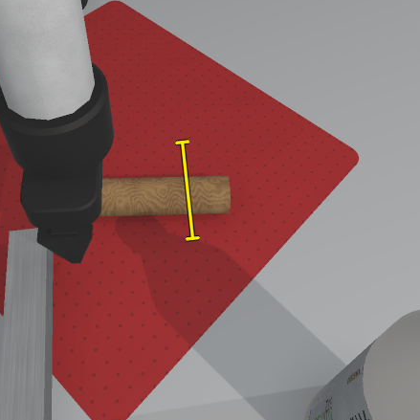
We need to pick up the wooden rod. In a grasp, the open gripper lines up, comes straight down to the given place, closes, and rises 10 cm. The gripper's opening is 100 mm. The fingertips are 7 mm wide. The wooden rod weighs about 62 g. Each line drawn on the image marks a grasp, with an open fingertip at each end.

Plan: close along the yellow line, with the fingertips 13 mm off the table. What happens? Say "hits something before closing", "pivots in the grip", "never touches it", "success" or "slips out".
success
